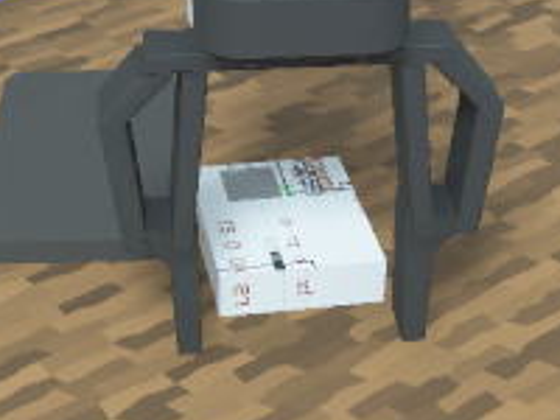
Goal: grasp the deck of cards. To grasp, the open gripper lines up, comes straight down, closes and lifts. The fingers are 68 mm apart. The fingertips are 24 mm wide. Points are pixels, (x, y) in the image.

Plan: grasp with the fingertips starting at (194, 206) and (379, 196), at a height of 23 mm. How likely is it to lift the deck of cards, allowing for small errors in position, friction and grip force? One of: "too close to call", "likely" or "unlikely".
unlikely
